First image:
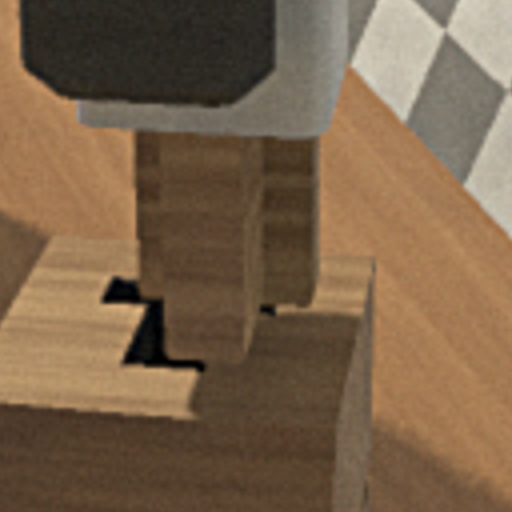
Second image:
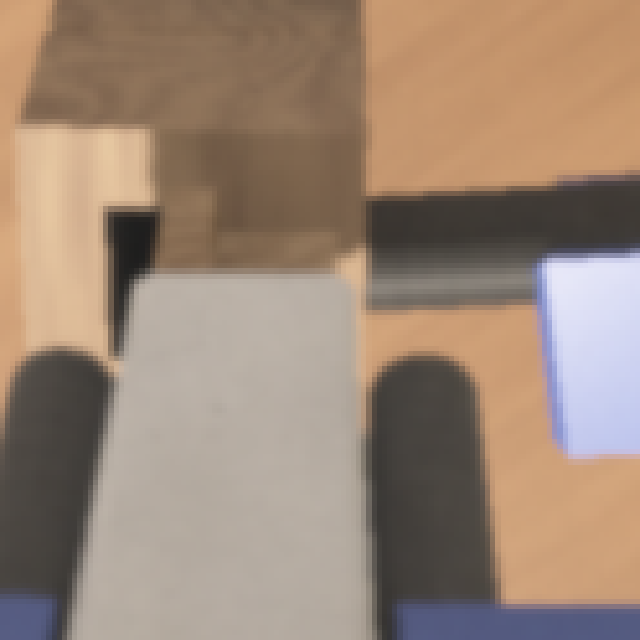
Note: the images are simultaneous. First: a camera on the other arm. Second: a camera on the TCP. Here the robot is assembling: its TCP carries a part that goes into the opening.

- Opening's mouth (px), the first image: (180, 323)
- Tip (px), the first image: (219, 319)
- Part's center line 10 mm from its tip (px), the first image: (216, 150)
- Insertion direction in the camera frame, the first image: [-0.01, 0.92, 0.39]
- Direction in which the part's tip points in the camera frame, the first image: [-0.01, 0.92, 0.39]
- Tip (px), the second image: (254, 261)
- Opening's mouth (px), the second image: (193, 286)
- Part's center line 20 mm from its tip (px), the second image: (242, 445)
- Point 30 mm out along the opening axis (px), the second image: (161, 578)
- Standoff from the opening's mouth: 2.5 mm
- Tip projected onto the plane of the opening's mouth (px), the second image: (255, 242)
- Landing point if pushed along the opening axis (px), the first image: (220, 358)
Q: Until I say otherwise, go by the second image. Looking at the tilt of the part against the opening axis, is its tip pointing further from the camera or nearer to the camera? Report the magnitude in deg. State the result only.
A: 0.0°
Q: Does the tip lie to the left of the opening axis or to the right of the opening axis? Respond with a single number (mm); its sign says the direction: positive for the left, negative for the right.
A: -3.4
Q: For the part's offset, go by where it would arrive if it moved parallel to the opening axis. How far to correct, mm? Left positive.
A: 3.4 mm
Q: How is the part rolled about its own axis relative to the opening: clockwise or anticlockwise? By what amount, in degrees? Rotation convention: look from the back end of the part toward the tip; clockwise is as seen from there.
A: 1.0° anticlockwise
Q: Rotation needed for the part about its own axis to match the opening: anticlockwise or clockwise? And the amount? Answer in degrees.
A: 1.0° clockwise
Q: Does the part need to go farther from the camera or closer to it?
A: Farther from the camera, by 3.3 mm.
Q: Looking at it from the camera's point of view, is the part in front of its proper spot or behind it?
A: front
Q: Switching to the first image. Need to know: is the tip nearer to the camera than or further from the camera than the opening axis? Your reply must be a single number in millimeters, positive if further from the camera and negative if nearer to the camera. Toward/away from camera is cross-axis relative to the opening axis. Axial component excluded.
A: -4.2
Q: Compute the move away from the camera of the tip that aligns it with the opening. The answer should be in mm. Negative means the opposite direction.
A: 4.2
